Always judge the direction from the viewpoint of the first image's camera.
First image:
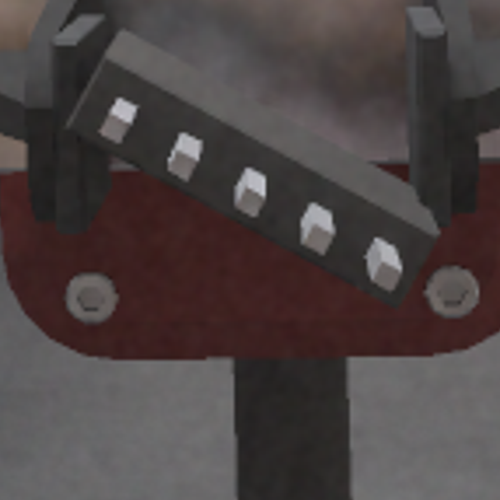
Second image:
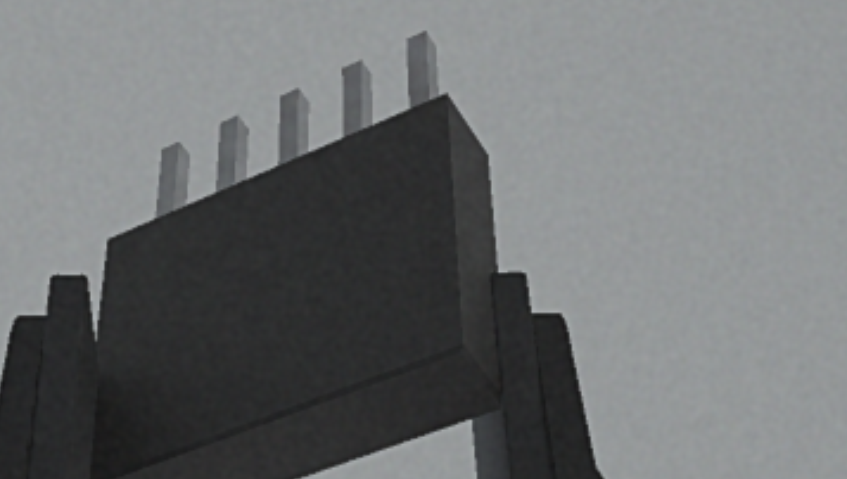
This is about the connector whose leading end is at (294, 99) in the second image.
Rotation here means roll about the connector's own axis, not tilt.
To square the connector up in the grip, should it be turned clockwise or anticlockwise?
Anticlockwise
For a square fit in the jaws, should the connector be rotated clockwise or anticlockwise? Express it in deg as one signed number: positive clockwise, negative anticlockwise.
-30
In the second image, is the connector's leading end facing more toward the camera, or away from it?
Away
